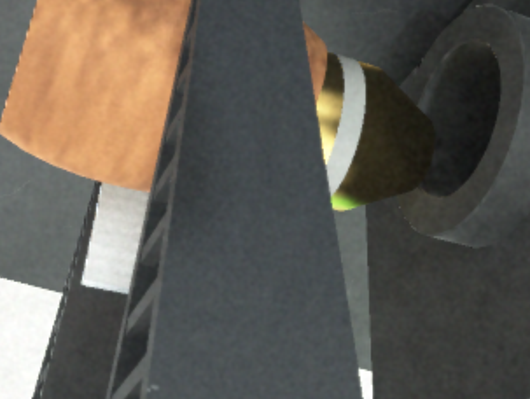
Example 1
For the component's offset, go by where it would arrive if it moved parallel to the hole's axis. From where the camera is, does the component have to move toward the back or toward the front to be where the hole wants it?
front

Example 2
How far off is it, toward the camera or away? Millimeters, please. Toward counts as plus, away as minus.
-10.1 mm

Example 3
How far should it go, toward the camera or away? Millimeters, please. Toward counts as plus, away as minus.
+10.1 mm

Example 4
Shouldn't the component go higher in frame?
Yes

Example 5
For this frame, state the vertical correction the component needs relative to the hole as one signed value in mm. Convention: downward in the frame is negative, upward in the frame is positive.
+8.9 mm
